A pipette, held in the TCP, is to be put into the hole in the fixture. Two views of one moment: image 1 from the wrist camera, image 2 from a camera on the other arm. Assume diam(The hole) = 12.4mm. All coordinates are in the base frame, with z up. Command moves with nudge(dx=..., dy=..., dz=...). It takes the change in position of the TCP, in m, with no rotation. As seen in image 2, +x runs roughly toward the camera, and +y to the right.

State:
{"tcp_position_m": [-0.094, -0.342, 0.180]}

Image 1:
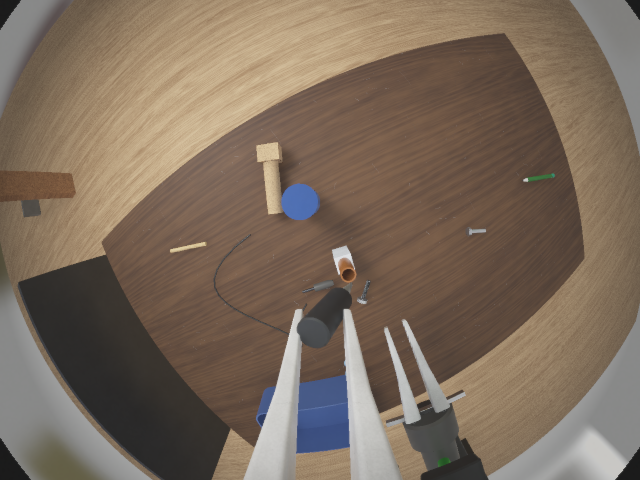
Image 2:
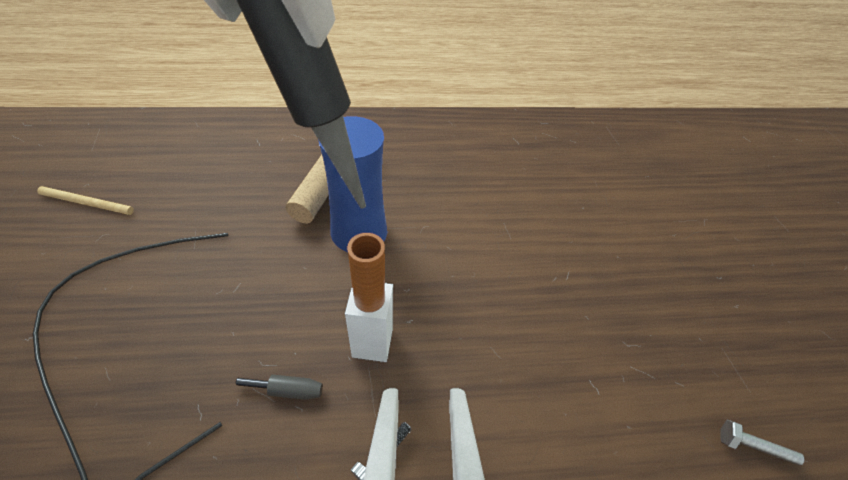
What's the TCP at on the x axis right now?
-0.094 m
